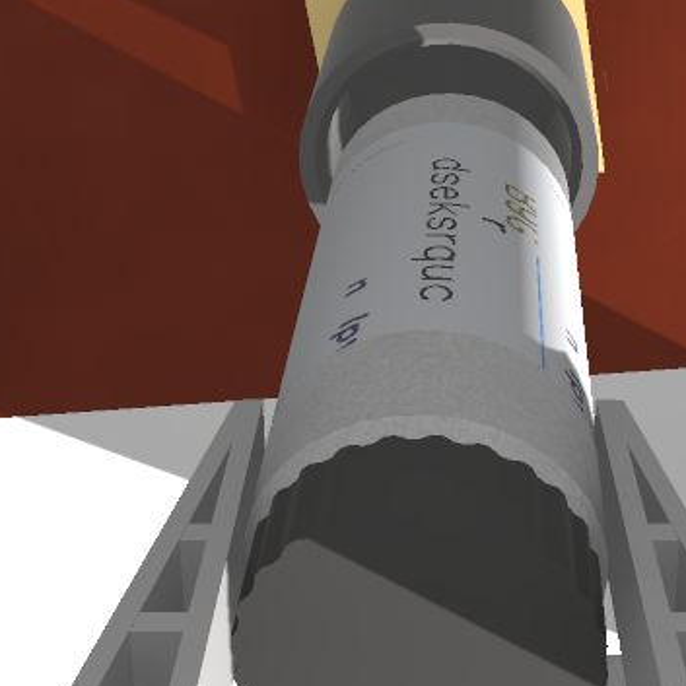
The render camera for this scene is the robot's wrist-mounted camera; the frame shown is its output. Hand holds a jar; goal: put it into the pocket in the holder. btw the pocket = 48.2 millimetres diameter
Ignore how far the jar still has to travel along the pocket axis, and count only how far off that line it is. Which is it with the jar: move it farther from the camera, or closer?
Move it closer to the camera, 1.2 mm.
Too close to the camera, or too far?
Too far.
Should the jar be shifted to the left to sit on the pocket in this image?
Yes
